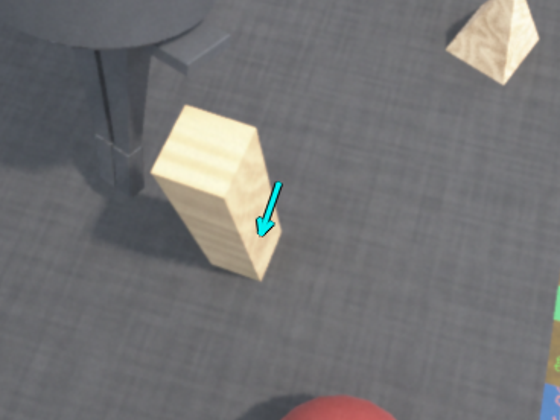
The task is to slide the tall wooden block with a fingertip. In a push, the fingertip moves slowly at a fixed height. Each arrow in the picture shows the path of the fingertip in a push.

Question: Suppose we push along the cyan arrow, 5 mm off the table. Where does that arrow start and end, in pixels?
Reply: From (278, 184) to (261, 232)

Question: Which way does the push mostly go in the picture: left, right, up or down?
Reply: down

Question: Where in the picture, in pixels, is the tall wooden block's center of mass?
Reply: (229, 208)

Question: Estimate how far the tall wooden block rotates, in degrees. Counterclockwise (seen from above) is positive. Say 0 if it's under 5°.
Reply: -14
